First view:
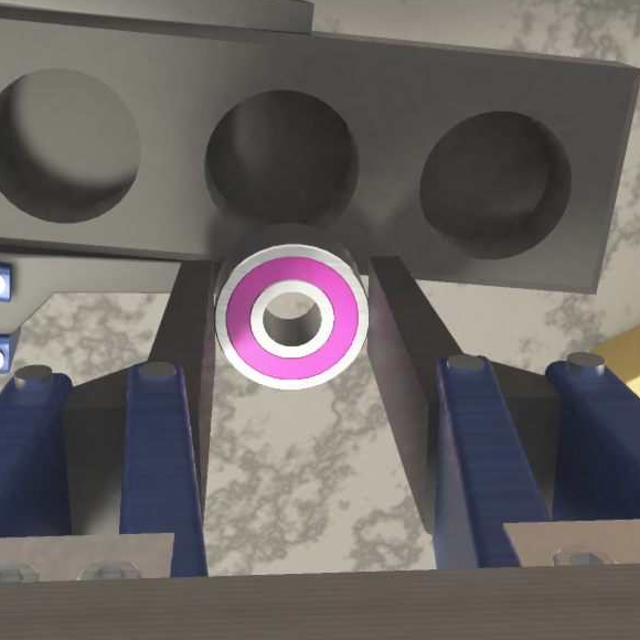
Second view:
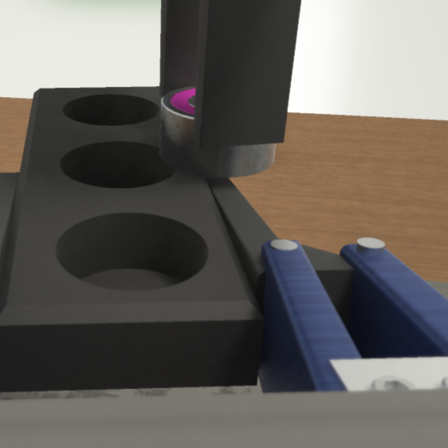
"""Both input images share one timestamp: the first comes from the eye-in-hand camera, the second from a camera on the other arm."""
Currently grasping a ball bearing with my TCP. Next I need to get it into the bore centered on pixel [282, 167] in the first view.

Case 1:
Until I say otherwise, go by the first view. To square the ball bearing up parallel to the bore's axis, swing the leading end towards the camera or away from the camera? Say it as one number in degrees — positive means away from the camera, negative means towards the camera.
0
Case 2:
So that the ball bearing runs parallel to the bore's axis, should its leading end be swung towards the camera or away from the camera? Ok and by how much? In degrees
0°
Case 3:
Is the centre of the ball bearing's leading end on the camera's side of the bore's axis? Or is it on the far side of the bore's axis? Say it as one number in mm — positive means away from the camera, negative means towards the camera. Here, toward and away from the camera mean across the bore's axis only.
24
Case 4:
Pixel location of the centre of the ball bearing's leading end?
(288, 293)
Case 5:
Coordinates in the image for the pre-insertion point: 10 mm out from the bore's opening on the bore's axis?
(284, 180)
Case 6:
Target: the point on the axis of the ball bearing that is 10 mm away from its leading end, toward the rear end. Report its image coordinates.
(291, 312)
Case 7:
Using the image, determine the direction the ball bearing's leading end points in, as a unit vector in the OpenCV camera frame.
[-0.04, -0.30, 0.95]
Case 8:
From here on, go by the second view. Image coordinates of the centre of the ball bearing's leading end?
(216, 154)
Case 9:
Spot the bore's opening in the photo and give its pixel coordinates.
(118, 162)
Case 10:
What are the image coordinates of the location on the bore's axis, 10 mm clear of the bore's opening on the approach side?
(119, 123)
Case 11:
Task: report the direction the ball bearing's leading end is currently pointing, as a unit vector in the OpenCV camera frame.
[0.00, 0.91, 0.41]
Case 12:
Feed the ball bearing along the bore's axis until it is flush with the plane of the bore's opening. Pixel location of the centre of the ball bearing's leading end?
(216, 155)
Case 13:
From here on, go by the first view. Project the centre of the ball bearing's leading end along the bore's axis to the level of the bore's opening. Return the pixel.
(288, 292)
